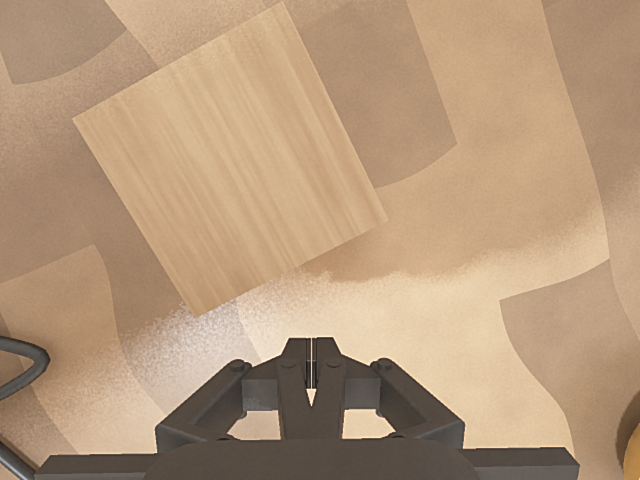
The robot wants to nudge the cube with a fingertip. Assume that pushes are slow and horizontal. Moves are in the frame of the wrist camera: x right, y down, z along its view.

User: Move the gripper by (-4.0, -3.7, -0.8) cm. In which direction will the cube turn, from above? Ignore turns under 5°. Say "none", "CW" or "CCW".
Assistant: CW
